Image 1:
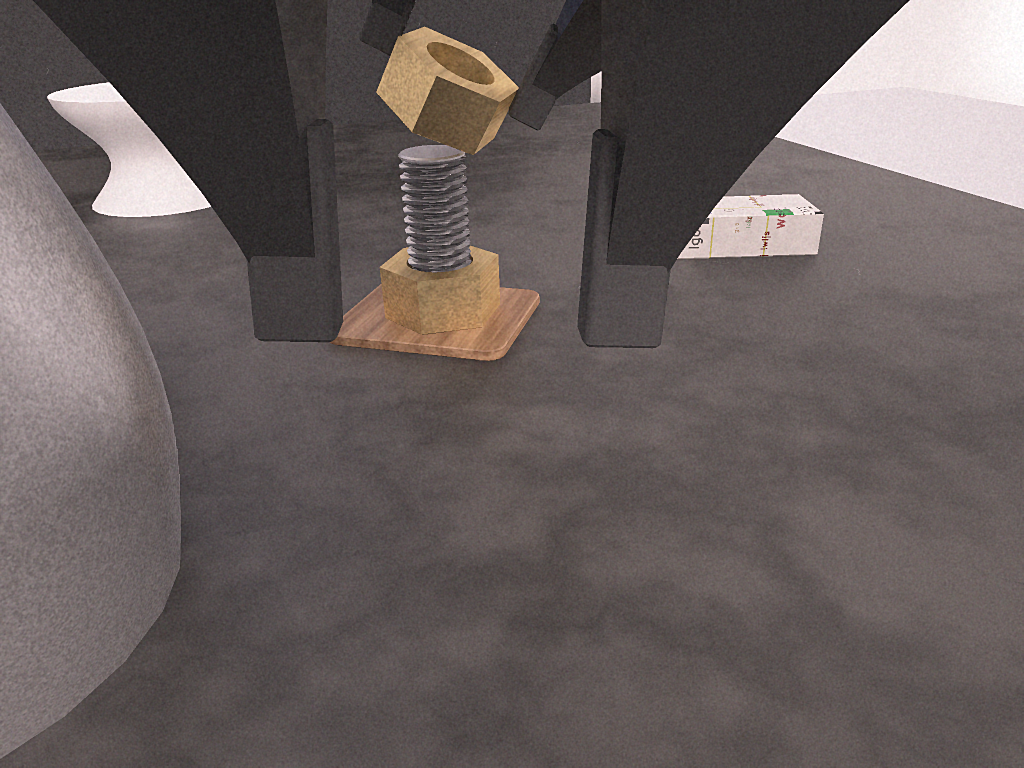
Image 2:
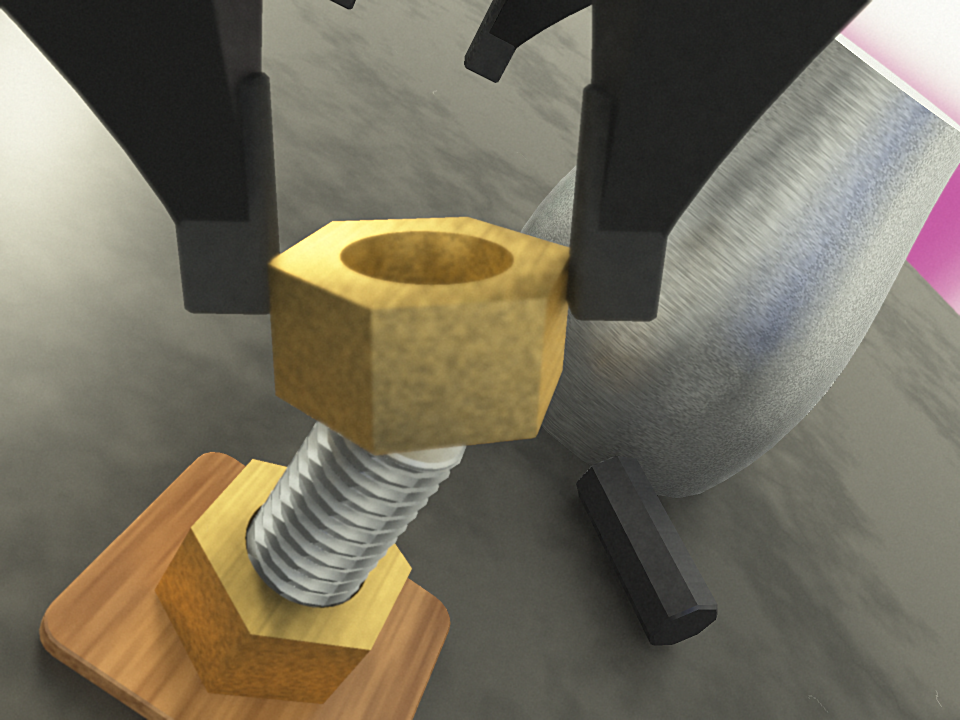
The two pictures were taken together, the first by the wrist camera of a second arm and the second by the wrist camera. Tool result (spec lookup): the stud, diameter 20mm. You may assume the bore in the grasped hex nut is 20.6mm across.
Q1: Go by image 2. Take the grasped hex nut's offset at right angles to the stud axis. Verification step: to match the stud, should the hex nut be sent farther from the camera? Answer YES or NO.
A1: YES
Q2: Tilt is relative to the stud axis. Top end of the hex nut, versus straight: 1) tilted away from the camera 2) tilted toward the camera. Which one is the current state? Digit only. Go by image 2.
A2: 1
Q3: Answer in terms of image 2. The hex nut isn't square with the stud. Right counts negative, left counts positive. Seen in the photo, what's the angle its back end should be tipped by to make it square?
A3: -31°
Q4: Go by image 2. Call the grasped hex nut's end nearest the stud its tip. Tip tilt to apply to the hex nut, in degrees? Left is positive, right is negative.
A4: +31°
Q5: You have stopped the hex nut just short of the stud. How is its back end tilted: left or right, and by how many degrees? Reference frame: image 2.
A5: Left, 31°
